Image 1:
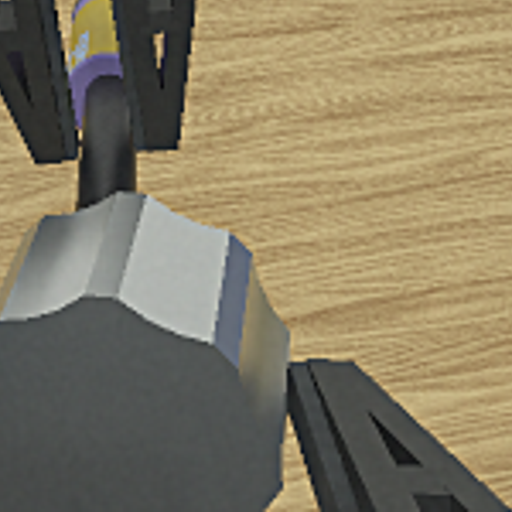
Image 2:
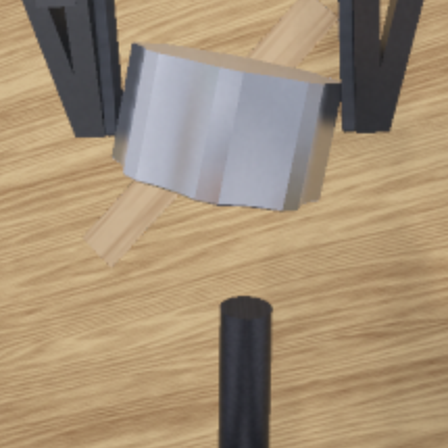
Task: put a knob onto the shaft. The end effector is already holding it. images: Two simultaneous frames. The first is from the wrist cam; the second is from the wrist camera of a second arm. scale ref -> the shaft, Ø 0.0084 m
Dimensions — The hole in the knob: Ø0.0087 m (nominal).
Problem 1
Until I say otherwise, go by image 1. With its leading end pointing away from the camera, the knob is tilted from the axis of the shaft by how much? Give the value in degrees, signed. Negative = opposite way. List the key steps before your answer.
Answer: Leading end at (141,327)
10 mm back along its center line: (124,395)
If it were straight, that would be at (142,391)
The difference has a component of 6.5 px further from the camera
At about 9.86 px/mm, that's 6.5 / 9.86 = 0.7 mm
Its rear end leans asin(0.7 / 10) = 4° that way, so its leading end points nearer to the camera
Answer: -4
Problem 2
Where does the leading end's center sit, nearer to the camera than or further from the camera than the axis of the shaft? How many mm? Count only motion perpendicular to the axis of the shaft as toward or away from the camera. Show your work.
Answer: Image 1: leading end at (141,327), shaft at (104,270)
Image 2: leading end at (214,177), shaft at (245,307)
Let g be the gap along the axis, d the offset away from image 1's camera, and s the offset to the right in image 1
s ≈ 4.2 mm
In image 1 it looks 5.1 mm out along the axis: 0.51 g + 0.86 d - 0.02 s = 5.1
In image 2 it looks 17.8 mm out along the axis: 0.91 g + 0.42 d + 0.04 s = 17.8
Solving: g = 22.8 mm, d = -7.5 mm
Answer: 7.5 mm nearer
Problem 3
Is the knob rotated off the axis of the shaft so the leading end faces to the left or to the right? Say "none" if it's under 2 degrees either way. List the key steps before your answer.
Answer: Leading end at (141,327)
10 mm back along its center line: (124,395)
If it were straight, that would be at (142,391)
The difference has a component of 18.0 px to the left
At about 10.48 px/mm, that's 18.0 / 10.48 = 1.7 mm
Its rear end leans asin(1.7 / 10) = 10° that way, so its leading end points to the right
Answer: Right
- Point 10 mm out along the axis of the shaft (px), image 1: (103,319)
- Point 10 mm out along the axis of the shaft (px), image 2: (246,246)
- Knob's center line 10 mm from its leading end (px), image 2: (227,110)
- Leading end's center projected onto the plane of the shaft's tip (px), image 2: (213,327)
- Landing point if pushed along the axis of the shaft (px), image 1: (138,213)
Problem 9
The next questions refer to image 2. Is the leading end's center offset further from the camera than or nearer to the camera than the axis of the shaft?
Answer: Nearer
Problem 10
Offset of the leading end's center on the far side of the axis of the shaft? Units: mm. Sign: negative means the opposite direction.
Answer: -7.0
